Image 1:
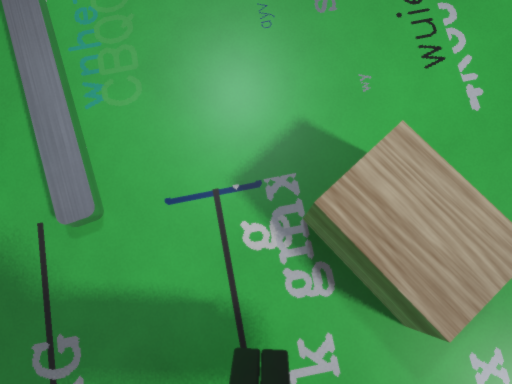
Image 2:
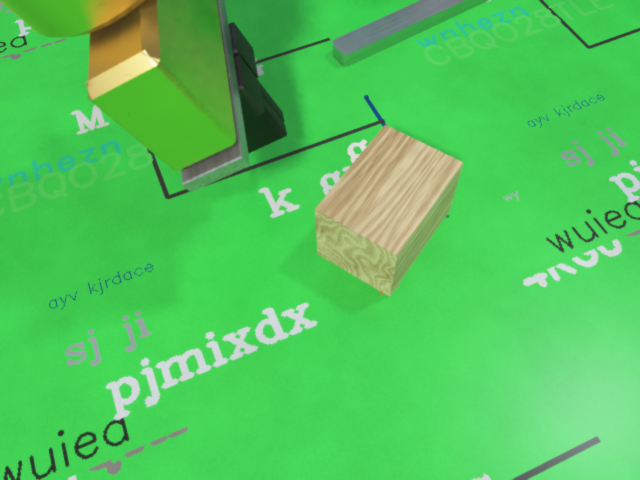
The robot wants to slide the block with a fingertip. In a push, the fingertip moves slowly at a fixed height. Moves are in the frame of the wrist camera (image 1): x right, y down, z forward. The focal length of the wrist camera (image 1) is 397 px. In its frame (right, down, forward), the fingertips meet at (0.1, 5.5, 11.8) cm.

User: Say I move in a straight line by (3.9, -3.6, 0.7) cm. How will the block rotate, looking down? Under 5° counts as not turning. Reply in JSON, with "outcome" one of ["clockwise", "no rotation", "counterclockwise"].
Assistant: {"outcome": "no rotation"}

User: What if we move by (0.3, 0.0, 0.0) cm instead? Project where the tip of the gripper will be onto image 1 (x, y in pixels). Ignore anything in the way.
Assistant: (271, 378)

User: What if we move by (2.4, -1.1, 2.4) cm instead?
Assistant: (327, 317)

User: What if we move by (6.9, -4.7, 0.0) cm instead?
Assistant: (493, 219)
